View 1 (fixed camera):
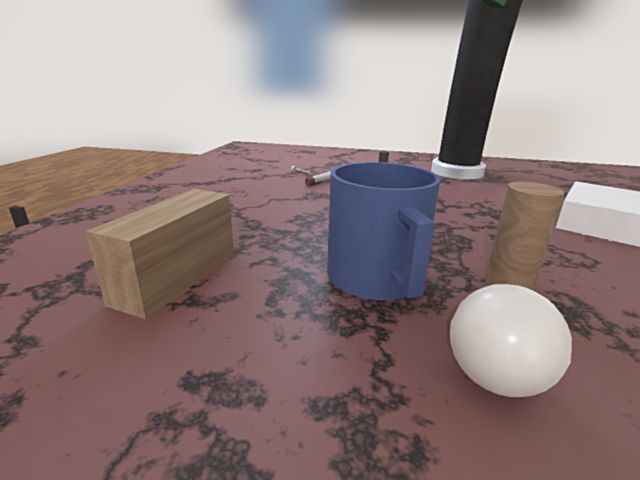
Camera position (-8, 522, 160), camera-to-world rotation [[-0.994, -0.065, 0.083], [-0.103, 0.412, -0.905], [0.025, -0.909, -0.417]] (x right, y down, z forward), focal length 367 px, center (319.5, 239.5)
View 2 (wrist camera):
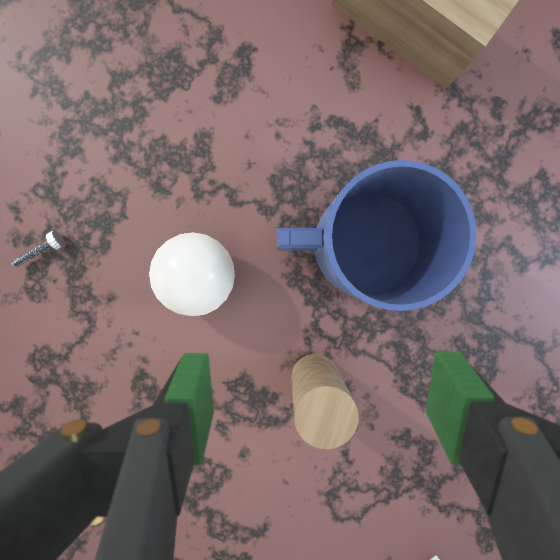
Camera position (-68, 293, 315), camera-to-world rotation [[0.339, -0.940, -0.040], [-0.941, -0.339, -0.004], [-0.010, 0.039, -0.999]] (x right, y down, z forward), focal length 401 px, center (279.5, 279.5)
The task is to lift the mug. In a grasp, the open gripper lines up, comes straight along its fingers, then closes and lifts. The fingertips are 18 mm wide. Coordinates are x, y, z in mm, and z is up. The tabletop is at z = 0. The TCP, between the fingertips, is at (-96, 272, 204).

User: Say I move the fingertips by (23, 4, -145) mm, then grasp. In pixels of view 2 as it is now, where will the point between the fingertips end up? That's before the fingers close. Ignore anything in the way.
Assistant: (305, 281)

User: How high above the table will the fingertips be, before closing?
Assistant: 58 mm

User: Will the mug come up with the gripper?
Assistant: No.

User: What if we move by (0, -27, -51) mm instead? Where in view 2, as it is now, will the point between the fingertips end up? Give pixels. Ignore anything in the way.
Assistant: (370, 368)

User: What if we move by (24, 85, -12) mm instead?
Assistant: (83, 204)

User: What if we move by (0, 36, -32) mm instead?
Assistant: (218, 323)

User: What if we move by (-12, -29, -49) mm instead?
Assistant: (367, 399)

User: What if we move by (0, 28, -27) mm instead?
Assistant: (236, 332)

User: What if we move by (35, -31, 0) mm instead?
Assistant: (468, 305)

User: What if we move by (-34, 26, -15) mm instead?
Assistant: (203, 441)

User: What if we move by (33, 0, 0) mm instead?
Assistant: (361, 272)
